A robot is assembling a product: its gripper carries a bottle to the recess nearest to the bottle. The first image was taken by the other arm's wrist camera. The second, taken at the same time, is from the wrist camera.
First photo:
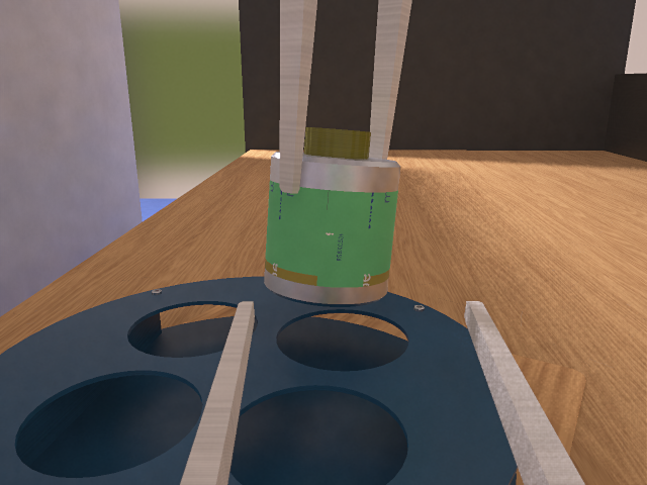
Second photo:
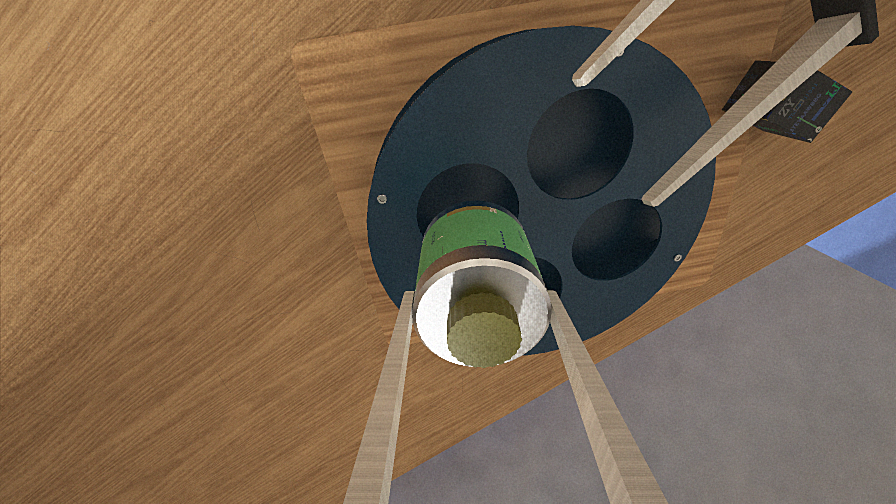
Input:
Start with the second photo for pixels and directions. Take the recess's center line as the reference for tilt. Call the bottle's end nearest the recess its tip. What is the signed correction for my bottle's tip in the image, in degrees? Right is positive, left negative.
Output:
-6°
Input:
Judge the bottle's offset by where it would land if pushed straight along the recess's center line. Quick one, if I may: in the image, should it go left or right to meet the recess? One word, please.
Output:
right
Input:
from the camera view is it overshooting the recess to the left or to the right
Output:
to the left
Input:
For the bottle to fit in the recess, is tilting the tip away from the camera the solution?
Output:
No
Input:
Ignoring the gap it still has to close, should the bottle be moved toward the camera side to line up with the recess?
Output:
Yes
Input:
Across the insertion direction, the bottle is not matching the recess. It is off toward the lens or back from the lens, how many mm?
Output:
Back from the lens, 9.9 mm.
